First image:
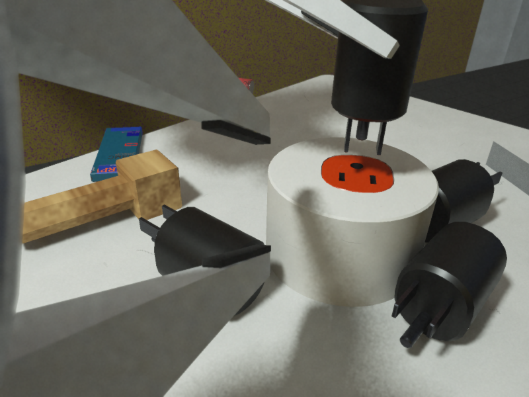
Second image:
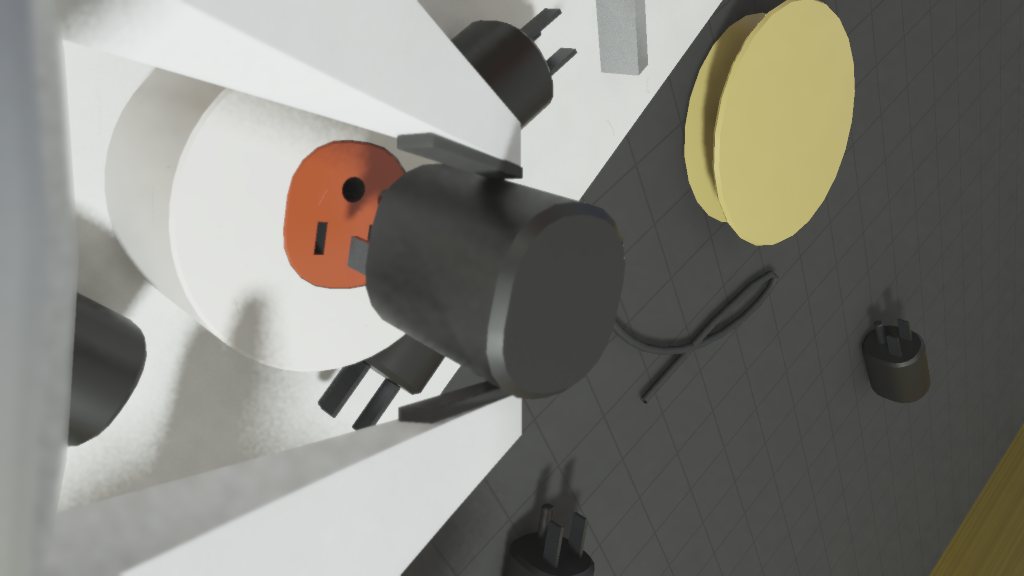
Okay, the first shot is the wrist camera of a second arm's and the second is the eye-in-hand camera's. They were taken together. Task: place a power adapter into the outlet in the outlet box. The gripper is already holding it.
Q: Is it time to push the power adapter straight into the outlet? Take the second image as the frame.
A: Yes. It's lined up and straight, so guide it straight in.
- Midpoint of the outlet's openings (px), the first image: (357, 172)
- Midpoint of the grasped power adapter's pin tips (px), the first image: (361, 144)
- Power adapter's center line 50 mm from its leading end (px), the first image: (382, 14)
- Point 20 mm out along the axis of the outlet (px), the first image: (363, 128)
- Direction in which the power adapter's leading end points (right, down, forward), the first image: [-0.02, 0.83, 0.56]
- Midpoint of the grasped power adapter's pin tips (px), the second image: (381, 227)
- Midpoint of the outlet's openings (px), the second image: (349, 216)
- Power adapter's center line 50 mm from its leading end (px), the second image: (545, 297)
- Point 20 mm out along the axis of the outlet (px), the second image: (400, 235)
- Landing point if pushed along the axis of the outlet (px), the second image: (350, 215)
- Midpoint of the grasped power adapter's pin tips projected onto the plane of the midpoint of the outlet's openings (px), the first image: (357, 172)

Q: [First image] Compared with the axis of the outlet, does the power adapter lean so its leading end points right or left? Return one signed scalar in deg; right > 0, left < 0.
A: -0.2
